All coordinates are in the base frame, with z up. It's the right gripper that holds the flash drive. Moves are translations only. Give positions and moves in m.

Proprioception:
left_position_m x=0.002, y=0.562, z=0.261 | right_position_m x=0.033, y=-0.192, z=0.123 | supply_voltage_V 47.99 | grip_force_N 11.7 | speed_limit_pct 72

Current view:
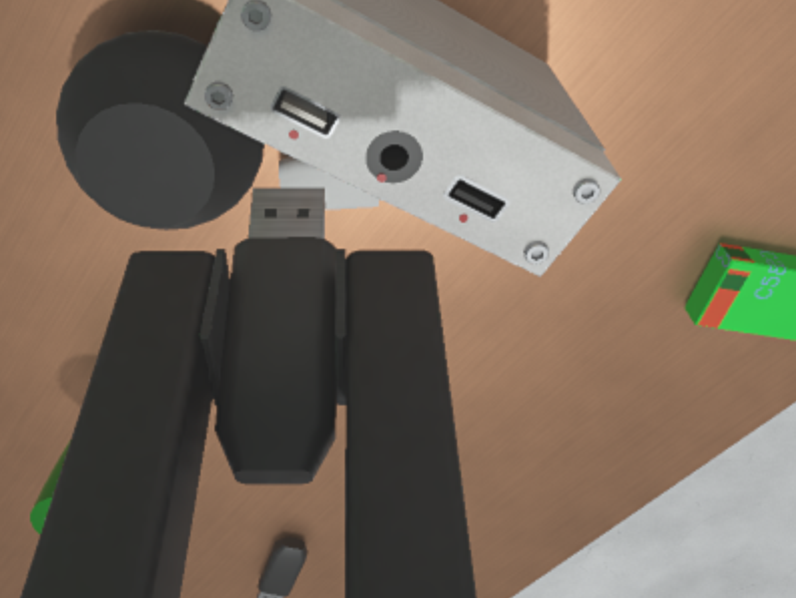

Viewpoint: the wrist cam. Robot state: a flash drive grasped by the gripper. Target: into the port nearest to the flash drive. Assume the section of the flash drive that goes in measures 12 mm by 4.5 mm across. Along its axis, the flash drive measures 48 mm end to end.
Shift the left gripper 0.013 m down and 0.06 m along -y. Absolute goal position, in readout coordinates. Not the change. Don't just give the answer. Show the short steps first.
Now at x=0.002, y=0.562, z=0.261
Move by x=0.000, y=-0.060, z=-0.013
x: 0.002 + 0.000 = 0.002
y: 0.562 - 0.060 = 0.502
z: 0.261 - 0.013 = 0.248
Answer: x=0.002, y=0.502, z=0.248
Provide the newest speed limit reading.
72%
